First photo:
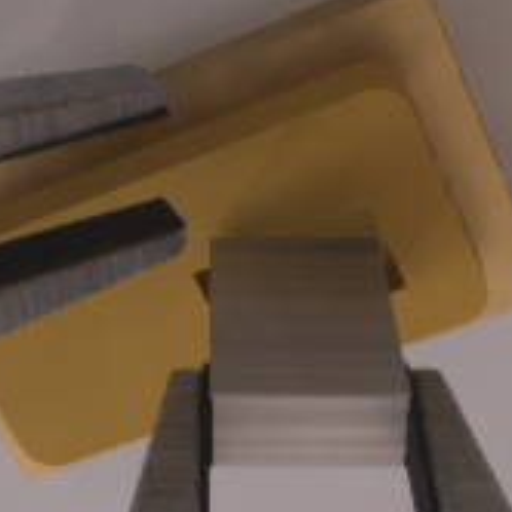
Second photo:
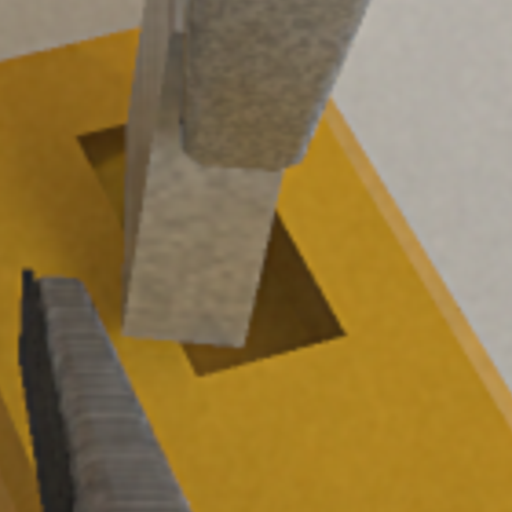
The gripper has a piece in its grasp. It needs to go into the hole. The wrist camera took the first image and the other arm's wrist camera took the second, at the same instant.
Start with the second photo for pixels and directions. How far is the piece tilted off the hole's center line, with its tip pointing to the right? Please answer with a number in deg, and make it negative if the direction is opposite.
2
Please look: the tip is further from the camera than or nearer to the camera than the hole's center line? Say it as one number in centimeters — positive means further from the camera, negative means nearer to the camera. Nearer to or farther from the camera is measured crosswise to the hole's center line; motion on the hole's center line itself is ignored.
-0.12
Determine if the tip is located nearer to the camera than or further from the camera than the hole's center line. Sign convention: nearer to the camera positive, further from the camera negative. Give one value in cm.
0.12
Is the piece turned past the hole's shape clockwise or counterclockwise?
clockwise
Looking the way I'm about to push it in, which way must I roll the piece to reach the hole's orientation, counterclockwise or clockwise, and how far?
Counterclockwise, 24°.
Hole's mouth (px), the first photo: (299, 280)
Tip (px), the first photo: (293, 268)
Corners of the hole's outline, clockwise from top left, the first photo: (192, 274), (370, 206), (406, 287), (232, 350)
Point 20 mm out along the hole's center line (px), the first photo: (304, 372)
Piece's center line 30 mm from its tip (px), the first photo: (306, 407)
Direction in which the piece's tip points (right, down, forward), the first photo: [0.00, -0.42, 0.91]
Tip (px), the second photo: (181, 234)
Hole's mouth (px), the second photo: (206, 232)
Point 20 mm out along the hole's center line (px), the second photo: (246, 71)
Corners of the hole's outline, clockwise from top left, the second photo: (75, 136), (214, 100), (347, 335), (197, 377)
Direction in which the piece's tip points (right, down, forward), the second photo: [0.02, 0.69, 0.72]
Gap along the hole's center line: 0.05 cm
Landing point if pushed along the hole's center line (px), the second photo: (181, 238)
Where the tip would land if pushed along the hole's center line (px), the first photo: (293, 266)
